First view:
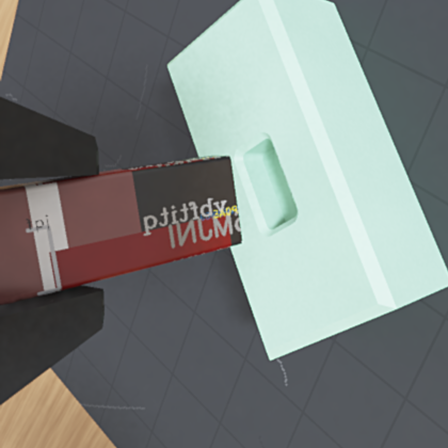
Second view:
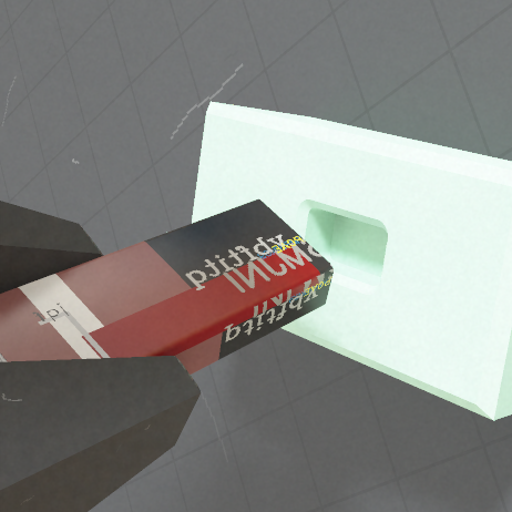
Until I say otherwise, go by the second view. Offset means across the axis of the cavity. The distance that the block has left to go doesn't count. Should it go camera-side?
No.
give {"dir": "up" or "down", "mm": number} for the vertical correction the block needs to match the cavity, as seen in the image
{"dir": "up", "mm": 0.7}
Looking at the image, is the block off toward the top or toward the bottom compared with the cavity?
It's off toward the bottom of the image.
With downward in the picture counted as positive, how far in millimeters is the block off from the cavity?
+0.7 mm
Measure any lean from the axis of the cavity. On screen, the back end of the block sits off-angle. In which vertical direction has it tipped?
Down
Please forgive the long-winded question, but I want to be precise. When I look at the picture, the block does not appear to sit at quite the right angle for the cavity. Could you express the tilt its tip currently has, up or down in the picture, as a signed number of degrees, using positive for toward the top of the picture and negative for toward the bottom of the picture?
+19.5°
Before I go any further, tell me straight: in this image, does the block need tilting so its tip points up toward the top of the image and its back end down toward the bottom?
No
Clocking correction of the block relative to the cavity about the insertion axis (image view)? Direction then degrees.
CCW 24.9 deg
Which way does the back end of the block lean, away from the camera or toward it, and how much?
Away from the camera, 6.5 degrees.
